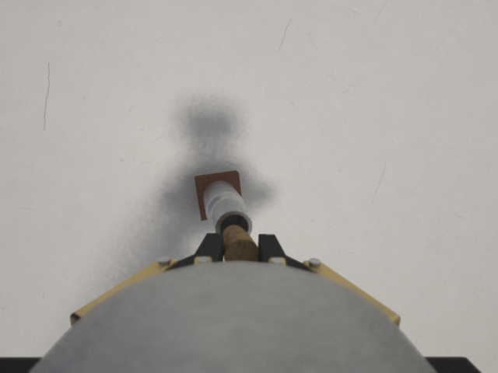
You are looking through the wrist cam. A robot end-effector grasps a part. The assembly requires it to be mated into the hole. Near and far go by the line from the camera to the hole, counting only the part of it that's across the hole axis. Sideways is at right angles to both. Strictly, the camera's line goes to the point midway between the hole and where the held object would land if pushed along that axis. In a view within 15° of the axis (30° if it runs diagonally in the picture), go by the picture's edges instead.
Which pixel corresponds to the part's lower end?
(233, 234)

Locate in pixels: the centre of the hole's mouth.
(234, 228)

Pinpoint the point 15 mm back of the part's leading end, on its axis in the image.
(237, 246)

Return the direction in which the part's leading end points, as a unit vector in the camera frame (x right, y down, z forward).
[-0.25, -0.23, 0.94]

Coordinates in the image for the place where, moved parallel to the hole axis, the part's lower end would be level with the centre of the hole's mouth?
(232, 233)

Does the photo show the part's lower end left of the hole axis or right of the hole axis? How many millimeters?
2.3 mm left

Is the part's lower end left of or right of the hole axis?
Left

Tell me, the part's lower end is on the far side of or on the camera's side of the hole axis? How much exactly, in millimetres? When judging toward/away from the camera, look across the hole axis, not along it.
3.0 mm to the far side

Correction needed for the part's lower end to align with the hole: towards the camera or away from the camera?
Towards

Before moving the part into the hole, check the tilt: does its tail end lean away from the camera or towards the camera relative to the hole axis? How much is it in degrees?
1 degree away
